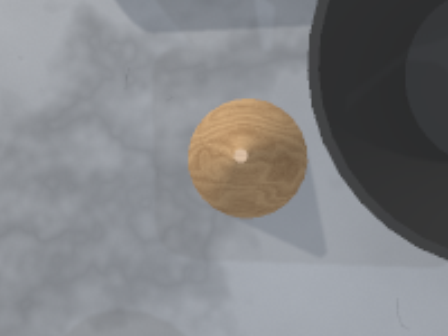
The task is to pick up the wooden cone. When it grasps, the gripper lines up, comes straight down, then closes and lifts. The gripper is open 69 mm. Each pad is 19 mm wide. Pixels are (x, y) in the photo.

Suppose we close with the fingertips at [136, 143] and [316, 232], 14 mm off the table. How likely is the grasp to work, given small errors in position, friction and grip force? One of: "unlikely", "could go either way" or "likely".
could go either way
